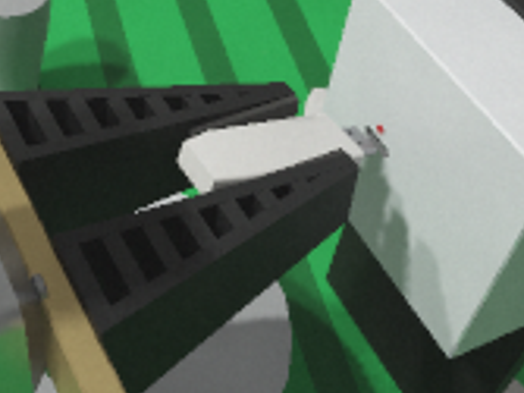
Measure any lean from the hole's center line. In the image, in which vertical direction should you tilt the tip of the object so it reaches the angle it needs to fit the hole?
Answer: Up
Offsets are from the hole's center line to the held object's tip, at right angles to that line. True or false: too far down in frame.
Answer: False
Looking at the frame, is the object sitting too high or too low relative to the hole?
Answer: Too high
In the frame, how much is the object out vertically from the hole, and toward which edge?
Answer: 1.3 mm, toward the top edge
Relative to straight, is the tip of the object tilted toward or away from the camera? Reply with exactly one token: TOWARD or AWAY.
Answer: AWAY
